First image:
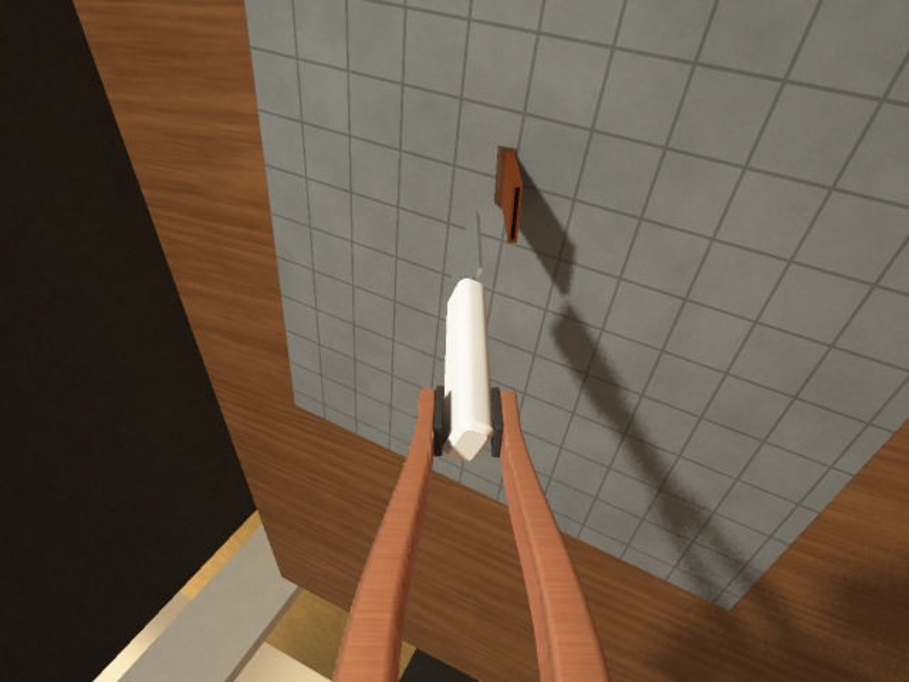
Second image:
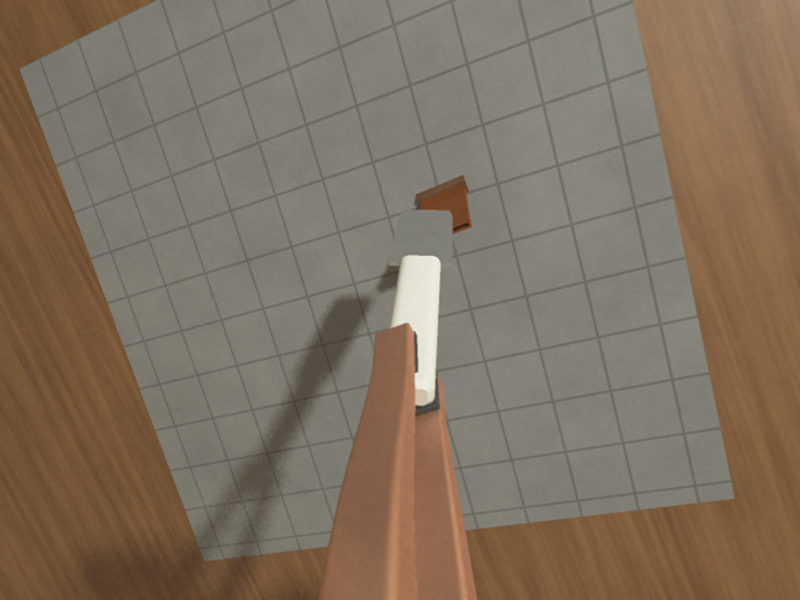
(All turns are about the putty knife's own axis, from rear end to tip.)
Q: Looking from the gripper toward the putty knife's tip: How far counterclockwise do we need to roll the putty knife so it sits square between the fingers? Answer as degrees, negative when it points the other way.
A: +23
